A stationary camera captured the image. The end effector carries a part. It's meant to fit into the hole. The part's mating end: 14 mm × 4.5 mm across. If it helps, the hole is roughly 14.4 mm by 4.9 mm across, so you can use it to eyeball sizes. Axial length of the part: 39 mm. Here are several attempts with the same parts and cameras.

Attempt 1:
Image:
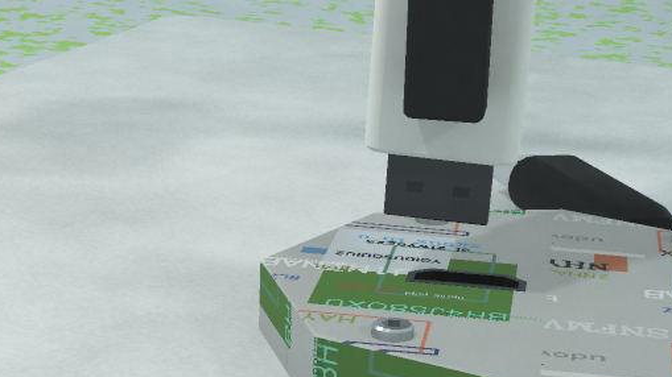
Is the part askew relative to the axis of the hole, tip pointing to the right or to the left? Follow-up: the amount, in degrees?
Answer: Left, 2°

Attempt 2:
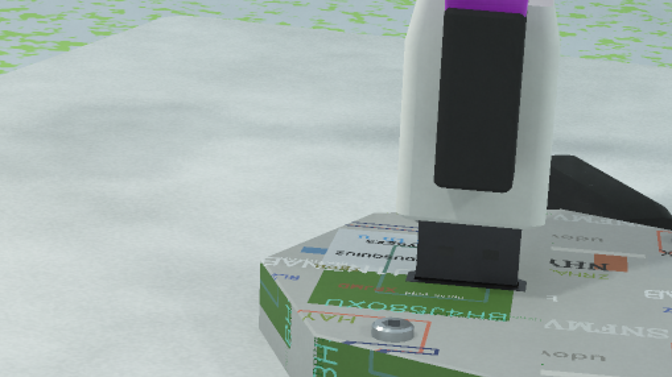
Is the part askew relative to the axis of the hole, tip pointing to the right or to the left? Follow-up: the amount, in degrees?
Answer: 0°

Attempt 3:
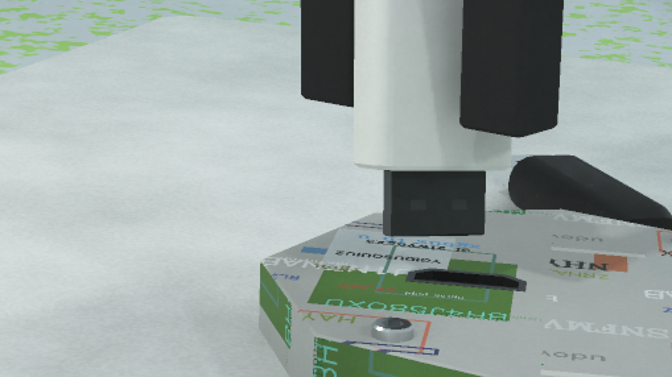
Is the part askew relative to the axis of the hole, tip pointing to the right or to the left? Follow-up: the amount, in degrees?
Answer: Right, 3°

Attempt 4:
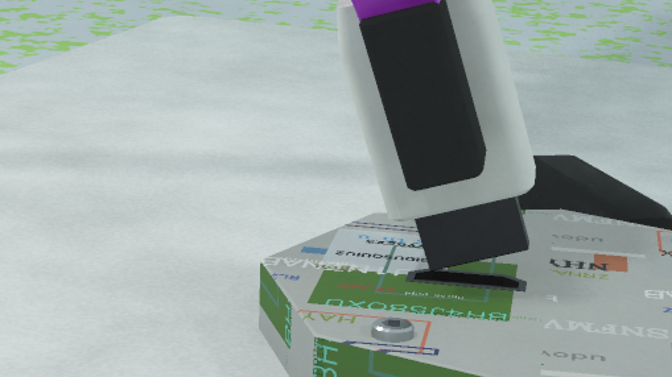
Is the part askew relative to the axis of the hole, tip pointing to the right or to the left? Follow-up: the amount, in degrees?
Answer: Right, 19°

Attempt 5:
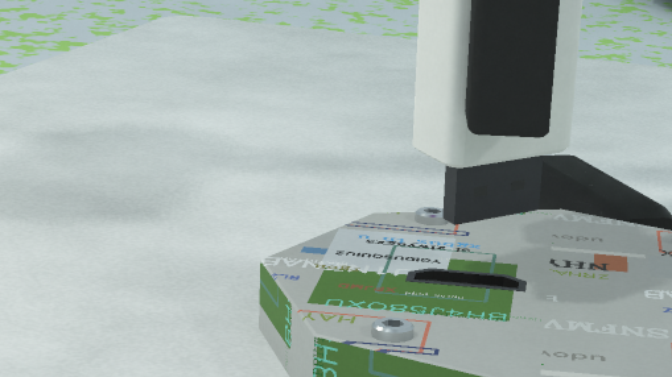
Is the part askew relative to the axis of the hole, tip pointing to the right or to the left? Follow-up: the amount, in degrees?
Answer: 0°

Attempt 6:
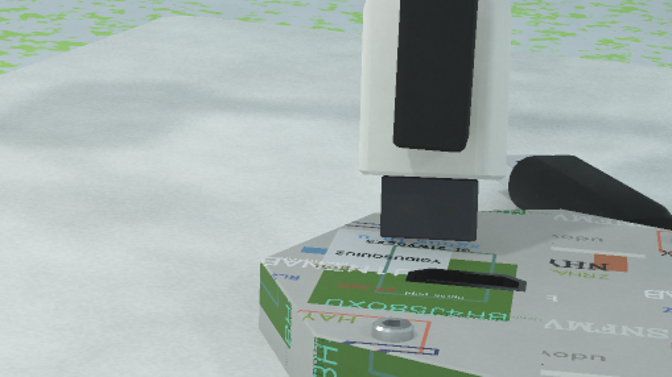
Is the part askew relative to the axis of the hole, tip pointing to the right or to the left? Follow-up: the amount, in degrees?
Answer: Right, 2°

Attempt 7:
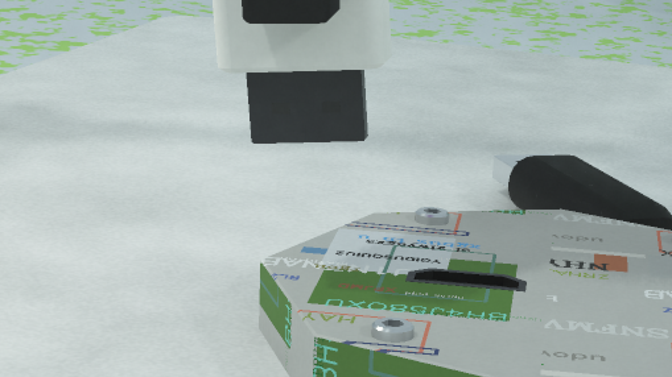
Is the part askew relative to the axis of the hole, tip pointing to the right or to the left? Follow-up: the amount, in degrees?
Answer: Right, 6°

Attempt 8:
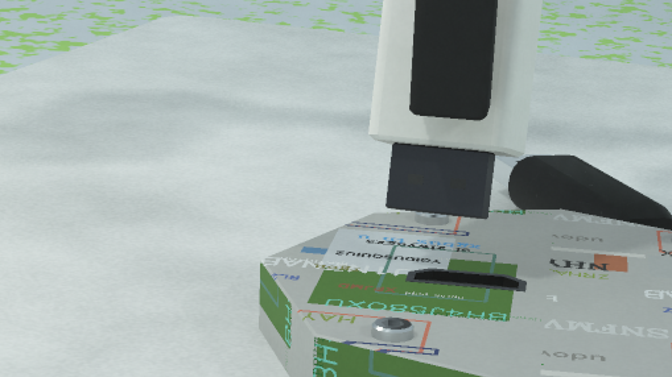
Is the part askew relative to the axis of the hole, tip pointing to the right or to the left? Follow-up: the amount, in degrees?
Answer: Left, 3°
